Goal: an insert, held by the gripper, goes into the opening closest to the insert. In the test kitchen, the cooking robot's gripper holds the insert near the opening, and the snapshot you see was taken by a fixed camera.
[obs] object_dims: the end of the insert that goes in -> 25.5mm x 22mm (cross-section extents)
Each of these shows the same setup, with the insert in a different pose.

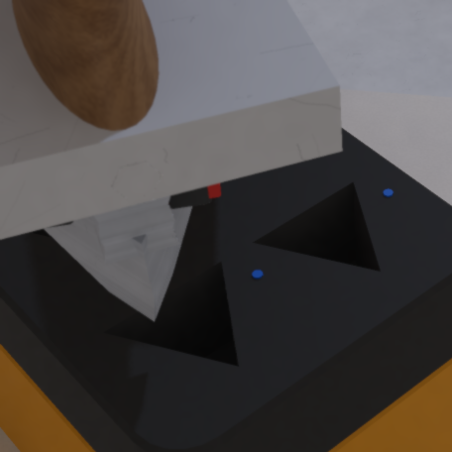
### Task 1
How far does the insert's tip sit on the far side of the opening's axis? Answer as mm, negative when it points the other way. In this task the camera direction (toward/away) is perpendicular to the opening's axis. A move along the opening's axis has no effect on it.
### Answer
-3.5

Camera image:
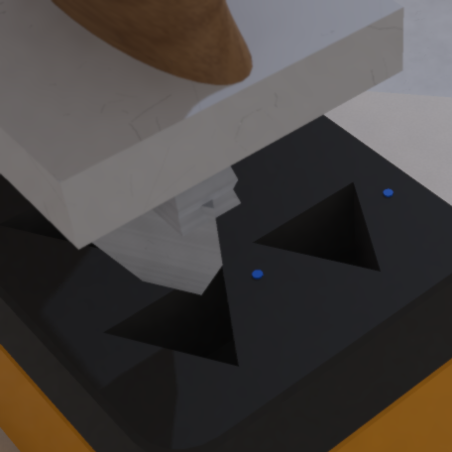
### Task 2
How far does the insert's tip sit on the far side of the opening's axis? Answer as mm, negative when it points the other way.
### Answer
0.0

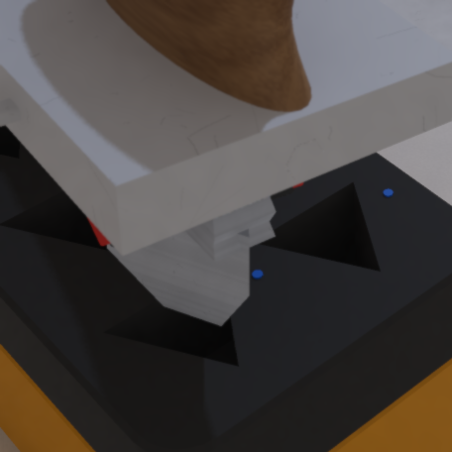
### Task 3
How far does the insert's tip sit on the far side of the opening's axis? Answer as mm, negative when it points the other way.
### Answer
-4.7

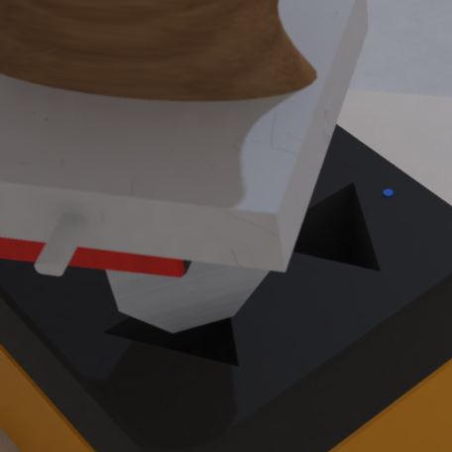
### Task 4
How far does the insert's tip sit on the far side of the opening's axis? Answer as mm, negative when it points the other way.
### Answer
-1.2

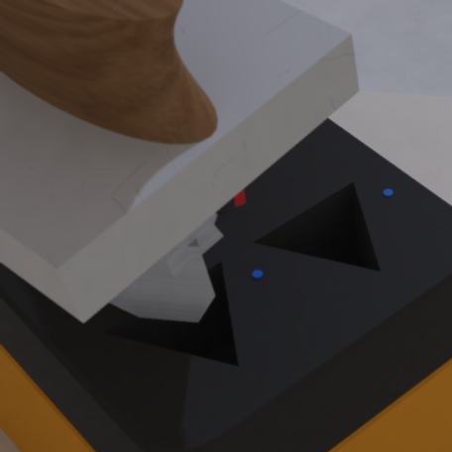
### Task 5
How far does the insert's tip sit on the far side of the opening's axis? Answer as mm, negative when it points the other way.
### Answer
1.3
